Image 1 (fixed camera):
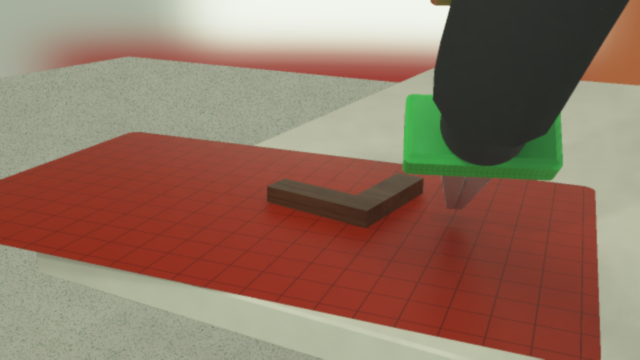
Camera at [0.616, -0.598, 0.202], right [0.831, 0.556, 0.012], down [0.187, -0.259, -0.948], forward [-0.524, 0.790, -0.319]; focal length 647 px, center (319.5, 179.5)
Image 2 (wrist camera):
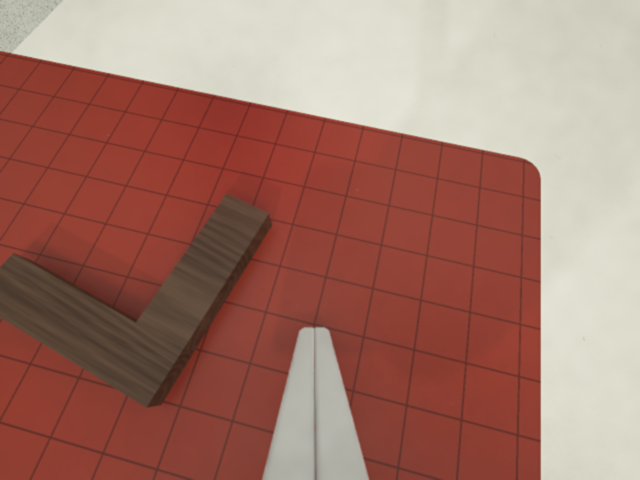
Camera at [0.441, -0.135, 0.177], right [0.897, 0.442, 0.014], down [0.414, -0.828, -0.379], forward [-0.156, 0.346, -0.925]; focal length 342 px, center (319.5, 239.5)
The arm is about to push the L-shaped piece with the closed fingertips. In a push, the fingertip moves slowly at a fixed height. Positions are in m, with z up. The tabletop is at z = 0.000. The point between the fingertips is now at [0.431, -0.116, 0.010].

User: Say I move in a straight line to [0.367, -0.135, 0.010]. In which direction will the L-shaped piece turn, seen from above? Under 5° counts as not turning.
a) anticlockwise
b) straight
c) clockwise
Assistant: b
